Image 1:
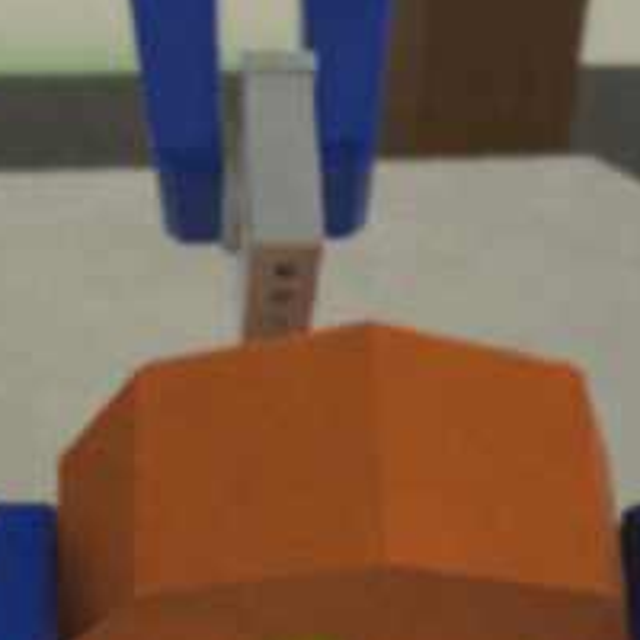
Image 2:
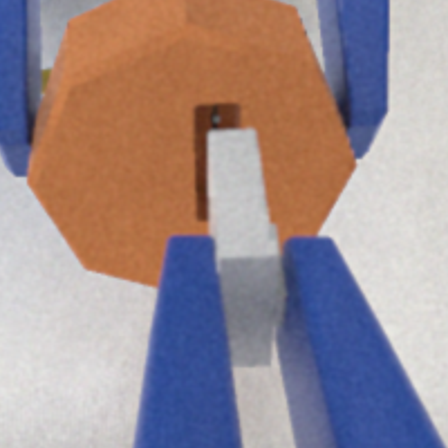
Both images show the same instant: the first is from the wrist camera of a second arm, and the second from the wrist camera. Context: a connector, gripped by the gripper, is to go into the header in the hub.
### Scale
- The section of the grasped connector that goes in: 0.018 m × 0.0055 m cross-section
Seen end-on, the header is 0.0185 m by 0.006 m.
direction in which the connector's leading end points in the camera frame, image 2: [-0.01, -0.72, 0.69]
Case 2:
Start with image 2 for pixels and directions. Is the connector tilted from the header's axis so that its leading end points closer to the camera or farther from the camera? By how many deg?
closer, 10°
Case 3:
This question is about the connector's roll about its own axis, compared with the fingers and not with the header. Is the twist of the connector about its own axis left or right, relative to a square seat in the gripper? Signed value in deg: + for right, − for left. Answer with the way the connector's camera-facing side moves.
-5
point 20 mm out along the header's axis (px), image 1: (283, 216)
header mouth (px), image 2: (217, 164)
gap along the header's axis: 8.5 mm
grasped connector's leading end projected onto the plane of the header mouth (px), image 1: (282, 418)
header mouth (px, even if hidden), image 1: (292, 434)
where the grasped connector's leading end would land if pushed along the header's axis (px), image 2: (225, 145)
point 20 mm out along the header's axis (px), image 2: (230, 263)
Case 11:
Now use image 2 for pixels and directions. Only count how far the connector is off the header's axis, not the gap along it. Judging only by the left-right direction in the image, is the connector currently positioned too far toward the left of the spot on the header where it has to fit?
No
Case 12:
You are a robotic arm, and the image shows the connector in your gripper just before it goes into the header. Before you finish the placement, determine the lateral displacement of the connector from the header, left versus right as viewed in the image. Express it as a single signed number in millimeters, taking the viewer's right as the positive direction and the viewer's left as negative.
+1.4 mm
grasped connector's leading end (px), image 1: (278, 320)
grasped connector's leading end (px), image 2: (231, 183)
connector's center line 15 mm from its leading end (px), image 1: (271, 182)
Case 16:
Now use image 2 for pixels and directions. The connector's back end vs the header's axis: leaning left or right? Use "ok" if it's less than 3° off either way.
ok
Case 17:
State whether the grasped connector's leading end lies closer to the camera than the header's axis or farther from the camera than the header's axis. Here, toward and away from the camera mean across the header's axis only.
closer
